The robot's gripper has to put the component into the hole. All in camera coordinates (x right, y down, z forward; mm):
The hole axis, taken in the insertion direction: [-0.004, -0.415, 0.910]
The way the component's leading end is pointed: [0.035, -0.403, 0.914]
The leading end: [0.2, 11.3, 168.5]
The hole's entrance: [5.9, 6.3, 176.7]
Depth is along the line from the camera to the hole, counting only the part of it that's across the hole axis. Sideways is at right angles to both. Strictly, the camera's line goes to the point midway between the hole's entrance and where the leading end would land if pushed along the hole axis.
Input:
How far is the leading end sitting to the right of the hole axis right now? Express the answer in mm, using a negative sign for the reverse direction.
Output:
-5.8
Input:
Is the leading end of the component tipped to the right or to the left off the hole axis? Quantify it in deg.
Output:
right, 2 deg
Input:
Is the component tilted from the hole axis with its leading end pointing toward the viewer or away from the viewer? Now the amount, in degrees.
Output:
away, 1 deg
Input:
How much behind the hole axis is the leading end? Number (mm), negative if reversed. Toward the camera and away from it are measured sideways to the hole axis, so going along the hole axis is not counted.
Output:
0.9
